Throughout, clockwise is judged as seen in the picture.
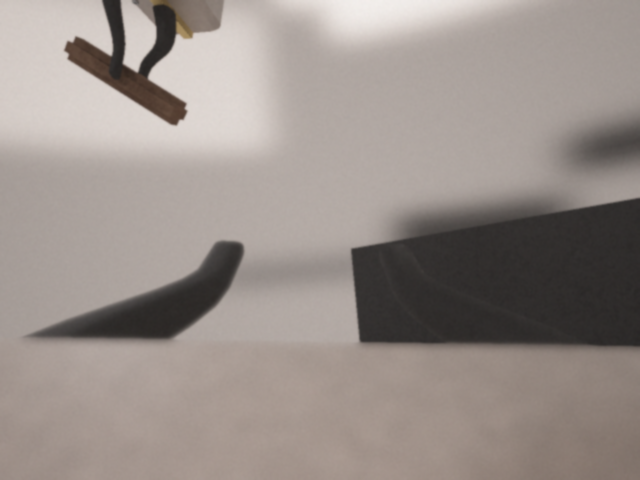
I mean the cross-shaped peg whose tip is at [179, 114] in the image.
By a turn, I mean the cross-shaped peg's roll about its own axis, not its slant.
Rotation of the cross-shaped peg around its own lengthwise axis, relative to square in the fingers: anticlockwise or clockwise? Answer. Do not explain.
Anticlockwise
